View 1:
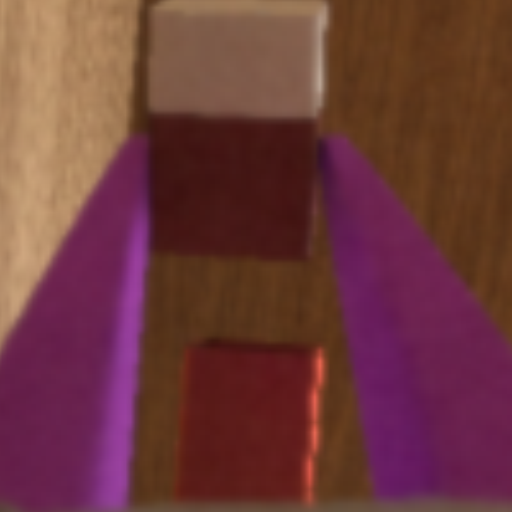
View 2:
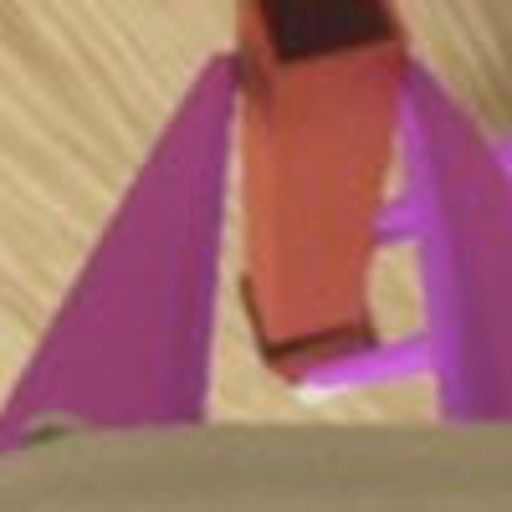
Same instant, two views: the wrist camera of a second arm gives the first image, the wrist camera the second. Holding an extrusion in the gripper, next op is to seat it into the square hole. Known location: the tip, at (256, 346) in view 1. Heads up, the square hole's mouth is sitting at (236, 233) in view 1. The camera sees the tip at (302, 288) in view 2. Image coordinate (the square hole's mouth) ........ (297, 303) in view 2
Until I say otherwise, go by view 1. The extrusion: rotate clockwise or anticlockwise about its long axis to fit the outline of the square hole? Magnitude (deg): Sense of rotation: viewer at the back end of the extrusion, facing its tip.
0 deg
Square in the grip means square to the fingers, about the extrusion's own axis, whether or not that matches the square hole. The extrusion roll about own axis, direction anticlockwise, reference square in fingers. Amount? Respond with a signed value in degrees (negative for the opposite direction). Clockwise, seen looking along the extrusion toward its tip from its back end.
17
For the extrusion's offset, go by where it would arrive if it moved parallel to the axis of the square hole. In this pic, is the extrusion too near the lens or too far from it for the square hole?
Too near
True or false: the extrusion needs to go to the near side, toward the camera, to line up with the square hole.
False
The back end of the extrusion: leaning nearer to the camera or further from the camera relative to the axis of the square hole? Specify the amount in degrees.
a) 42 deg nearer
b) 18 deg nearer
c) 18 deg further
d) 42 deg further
b
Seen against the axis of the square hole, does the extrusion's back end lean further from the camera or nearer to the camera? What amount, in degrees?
18 deg nearer
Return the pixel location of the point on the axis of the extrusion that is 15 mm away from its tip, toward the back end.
(249, 441)
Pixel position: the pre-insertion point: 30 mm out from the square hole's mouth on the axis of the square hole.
(230, 407)
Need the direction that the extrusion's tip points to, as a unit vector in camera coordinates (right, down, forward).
[0.07, -0.99, 0.12]
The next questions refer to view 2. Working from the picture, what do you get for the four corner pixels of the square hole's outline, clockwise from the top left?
(242, 279), (327, 245), (355, 328), (267, 362)
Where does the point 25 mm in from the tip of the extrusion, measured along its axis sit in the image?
(306, 234)
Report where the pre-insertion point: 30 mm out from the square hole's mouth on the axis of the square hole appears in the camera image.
(255, 259)
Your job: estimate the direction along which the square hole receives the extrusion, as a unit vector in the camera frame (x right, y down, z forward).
[0.27, 0.52, 0.81]
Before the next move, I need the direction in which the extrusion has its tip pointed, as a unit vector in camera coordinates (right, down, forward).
[-0.03, 0.62, 0.78]
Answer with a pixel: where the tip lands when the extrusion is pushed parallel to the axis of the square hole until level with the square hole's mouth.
(323, 311)
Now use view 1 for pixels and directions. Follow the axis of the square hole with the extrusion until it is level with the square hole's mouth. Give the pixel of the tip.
(259, 244)
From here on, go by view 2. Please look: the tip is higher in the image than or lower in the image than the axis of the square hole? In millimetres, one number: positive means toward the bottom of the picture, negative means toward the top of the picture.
2.4
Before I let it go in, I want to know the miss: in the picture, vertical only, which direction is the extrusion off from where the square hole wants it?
Down
